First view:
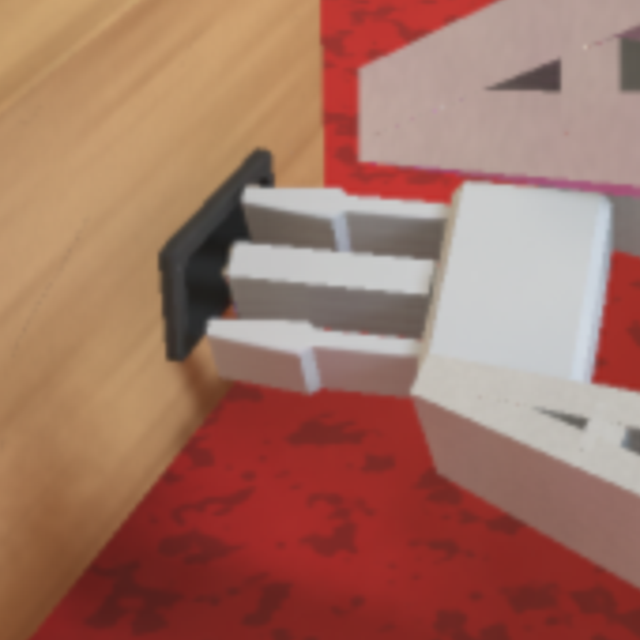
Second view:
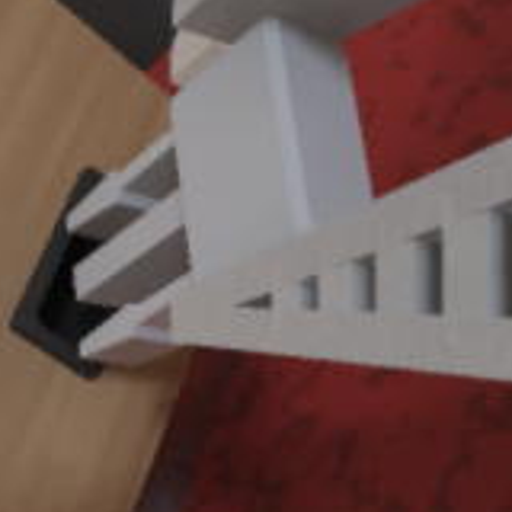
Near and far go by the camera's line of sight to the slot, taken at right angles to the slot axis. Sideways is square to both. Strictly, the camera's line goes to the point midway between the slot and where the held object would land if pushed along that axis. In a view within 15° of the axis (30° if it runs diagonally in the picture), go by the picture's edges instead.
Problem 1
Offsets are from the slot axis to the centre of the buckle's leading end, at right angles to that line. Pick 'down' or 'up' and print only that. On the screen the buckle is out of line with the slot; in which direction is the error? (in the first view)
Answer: down
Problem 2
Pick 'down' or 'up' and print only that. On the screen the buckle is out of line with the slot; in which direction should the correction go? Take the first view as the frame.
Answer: up
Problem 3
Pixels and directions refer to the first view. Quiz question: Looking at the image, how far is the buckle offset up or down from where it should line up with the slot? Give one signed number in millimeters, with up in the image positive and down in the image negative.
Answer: -3 mm
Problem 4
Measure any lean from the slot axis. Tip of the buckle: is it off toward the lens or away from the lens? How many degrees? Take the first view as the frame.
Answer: Toward the lens, 7°
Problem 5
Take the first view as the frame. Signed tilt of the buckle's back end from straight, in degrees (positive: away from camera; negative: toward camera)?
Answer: +7°
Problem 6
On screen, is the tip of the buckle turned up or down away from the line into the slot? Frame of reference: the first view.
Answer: down
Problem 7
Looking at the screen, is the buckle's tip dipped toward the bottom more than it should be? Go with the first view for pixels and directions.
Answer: Yes
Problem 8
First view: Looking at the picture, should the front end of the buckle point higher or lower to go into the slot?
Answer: higher
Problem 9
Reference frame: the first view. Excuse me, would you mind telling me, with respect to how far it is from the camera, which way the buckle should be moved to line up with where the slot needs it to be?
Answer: Farther from the camera
